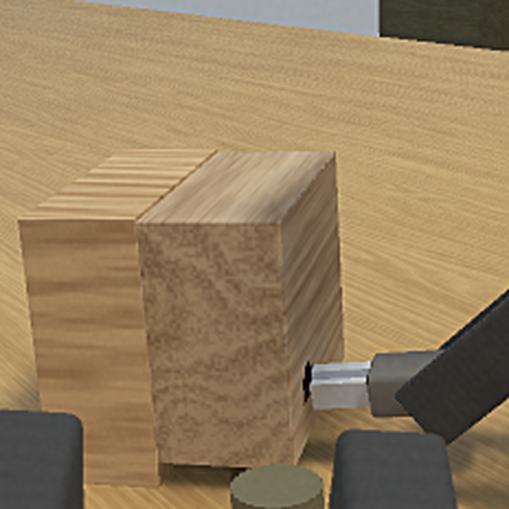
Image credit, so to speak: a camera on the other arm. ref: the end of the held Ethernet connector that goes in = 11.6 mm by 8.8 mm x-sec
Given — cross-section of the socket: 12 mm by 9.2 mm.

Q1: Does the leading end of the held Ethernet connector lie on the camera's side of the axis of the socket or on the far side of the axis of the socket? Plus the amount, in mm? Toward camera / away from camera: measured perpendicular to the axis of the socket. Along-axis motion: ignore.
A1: Unclear from this view: probably between 4.0 mm to the camera's side and 8.0 mm to the far side. A closer look or another angle would help.
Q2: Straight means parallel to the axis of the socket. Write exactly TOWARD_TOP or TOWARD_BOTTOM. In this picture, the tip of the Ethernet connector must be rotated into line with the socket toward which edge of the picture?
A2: TOWARD_TOP
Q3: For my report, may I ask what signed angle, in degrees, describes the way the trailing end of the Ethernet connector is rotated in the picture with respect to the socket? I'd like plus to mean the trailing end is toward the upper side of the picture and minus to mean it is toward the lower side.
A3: +5°
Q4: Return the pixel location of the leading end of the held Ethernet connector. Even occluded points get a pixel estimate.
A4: [315, 388]
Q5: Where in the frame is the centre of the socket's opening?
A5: [308, 384]
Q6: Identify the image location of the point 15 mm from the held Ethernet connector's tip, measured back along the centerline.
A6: [373, 385]
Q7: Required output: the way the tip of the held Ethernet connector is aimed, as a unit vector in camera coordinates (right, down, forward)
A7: [-0.95, 0.08, 0.31]
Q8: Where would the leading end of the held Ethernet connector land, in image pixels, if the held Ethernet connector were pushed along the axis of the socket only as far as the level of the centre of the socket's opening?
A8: [308, 387]
